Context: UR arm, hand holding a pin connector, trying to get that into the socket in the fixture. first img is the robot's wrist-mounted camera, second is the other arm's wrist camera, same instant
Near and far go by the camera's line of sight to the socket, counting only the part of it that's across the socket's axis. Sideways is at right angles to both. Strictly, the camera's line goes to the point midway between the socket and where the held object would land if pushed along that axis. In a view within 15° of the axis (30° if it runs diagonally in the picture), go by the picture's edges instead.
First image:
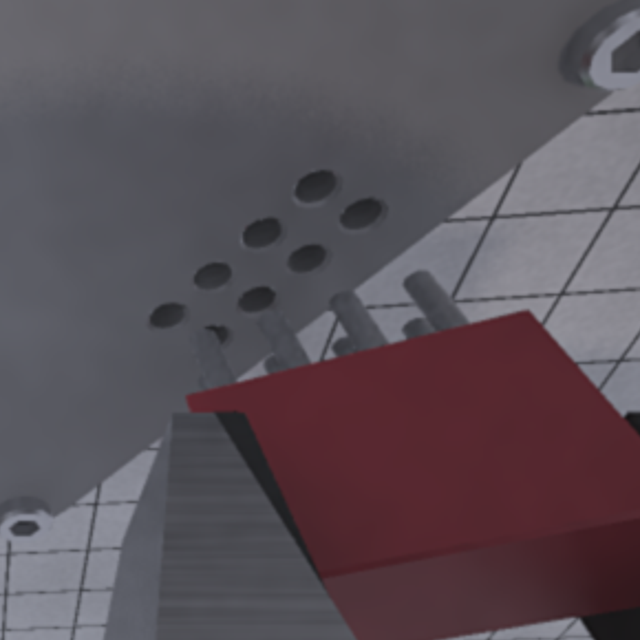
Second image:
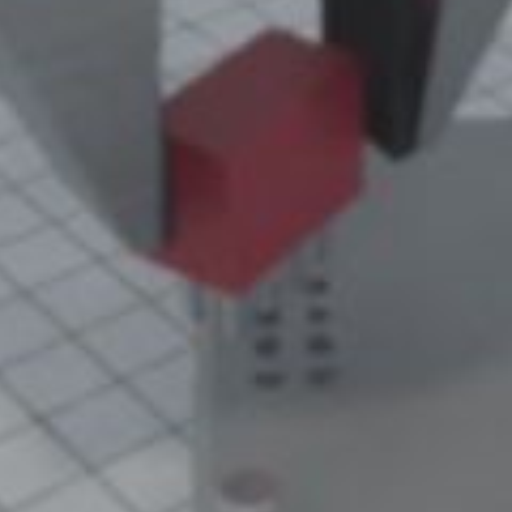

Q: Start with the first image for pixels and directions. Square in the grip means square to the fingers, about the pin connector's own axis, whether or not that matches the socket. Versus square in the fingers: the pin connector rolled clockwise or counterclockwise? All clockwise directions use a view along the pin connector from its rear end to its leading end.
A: Counterclockwise
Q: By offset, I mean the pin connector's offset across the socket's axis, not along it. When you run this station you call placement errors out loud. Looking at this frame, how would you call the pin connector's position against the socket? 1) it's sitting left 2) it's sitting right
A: 2
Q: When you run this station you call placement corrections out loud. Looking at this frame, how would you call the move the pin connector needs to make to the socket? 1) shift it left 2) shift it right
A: 1
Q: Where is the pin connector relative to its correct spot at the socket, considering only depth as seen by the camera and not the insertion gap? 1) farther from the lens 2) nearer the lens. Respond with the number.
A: 1
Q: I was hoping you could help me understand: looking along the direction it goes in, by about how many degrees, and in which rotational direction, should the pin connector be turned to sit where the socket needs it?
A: 37° counterclockwise
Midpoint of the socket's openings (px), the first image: x=260, y=270
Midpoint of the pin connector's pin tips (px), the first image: x=308, y=332
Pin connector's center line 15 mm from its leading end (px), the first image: x=404, y=496
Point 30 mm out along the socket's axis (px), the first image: x=463, y=628
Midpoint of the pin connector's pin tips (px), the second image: x=261, y=286
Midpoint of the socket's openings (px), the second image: x=293, y=328
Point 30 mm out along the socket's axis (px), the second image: x=280, y=59
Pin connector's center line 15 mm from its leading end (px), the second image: x=252, y=155
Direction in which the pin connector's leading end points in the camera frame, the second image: [0.01, 0.70, 0.72]
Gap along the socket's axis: 5.2 mm
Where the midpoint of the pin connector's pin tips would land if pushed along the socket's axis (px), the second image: x=263, y=327
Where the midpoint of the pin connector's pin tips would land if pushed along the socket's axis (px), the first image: x=282, y=288
